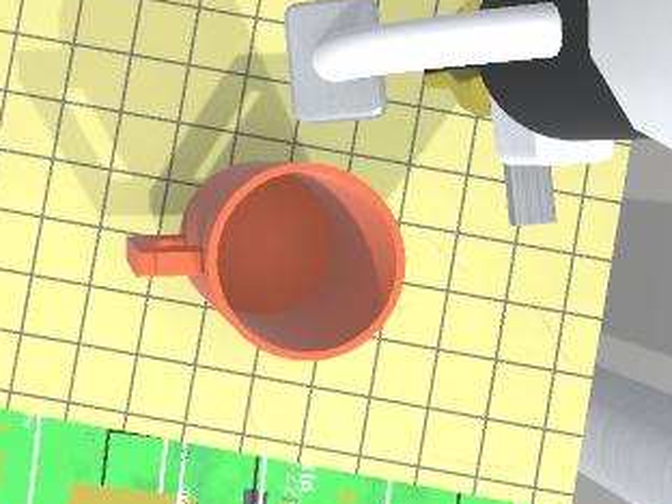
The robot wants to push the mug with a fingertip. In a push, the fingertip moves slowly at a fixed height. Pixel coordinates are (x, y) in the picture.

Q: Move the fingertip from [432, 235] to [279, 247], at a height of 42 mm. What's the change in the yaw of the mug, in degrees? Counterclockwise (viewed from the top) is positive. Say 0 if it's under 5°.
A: 0
